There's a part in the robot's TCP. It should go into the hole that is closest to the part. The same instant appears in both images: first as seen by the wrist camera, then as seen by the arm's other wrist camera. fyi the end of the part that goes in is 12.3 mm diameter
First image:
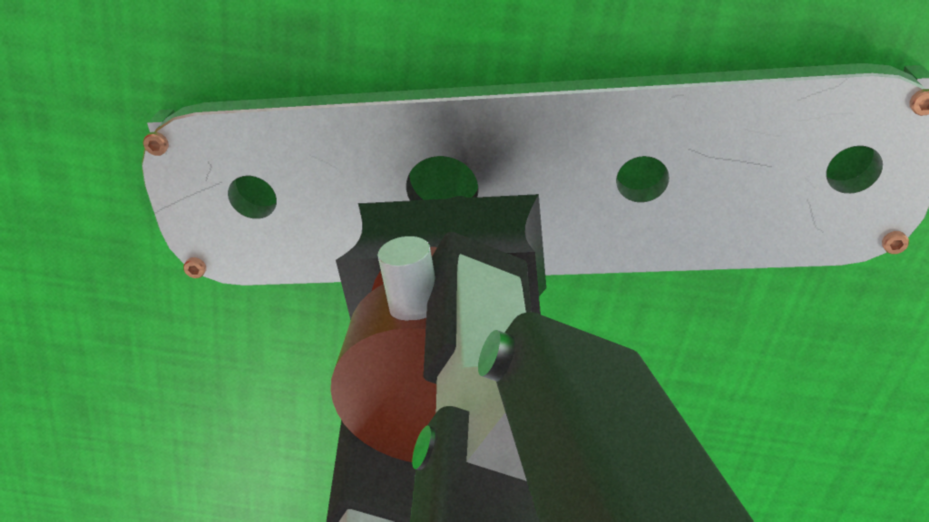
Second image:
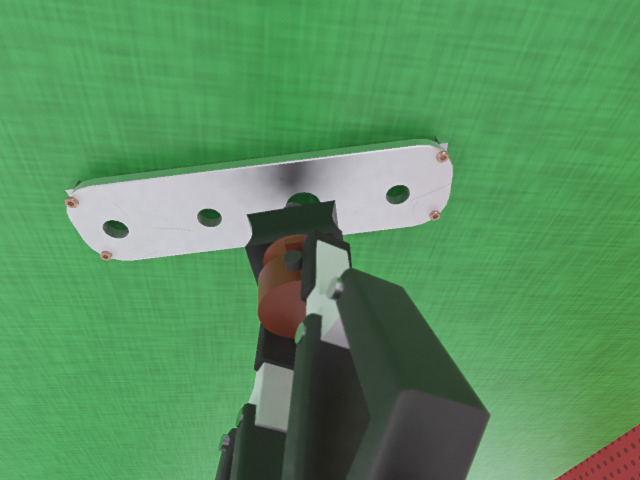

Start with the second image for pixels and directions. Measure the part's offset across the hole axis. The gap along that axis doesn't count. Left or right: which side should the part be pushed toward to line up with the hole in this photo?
right
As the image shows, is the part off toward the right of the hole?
No
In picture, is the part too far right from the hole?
No
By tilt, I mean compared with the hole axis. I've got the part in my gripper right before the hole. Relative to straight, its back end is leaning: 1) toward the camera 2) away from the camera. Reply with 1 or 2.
1
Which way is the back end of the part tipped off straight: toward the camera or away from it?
The back end is tipped toward the camera.
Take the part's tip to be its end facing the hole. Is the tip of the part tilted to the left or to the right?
The tip is tilted to the left.
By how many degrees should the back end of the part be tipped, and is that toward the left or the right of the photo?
2°, toward the left.
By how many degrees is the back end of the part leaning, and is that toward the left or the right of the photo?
2°, toward the right.
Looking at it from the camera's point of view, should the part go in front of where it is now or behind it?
behind
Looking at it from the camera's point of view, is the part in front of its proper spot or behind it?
front
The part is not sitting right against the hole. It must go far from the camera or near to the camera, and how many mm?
Far from the camera, by 2 mm.
